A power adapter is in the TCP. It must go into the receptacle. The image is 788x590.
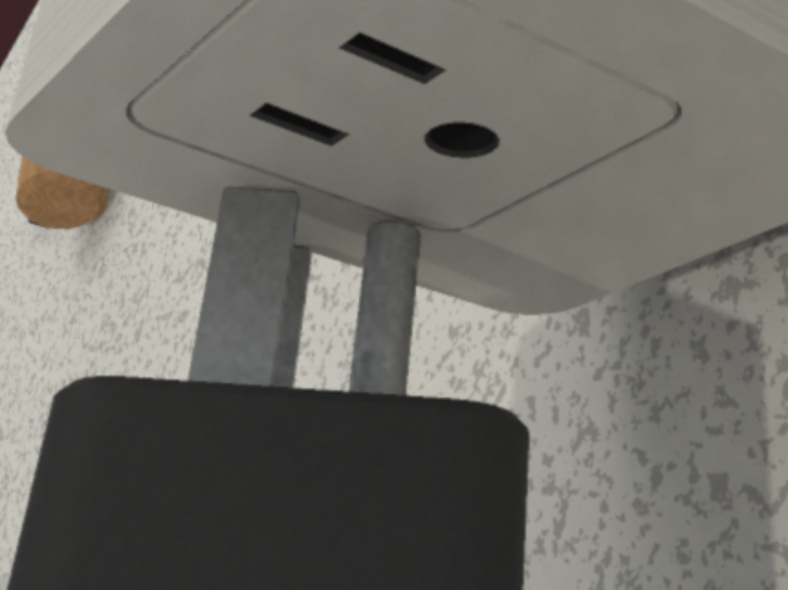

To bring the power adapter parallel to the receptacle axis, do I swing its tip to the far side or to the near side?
Far side

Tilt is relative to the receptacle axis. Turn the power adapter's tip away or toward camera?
away

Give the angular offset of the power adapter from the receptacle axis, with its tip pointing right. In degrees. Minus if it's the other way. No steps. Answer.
1

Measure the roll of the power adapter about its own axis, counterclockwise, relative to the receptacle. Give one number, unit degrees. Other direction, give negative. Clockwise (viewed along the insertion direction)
36

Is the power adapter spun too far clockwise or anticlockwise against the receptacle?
anticlockwise

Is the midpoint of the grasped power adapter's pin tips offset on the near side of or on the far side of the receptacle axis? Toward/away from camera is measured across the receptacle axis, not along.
Far side
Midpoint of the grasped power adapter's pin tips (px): (328, 223)
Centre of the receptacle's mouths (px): (400, 116)
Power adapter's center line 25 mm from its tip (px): (288, 521)
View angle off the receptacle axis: 61°
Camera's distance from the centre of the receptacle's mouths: 9.4 cm
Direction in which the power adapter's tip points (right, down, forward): [0.05, -0.86, 0.51]
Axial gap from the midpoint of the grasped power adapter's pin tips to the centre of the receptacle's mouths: 0.7 mm
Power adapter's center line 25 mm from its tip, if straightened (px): (296, 519)
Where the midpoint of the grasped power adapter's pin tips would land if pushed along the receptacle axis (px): (329, 216)
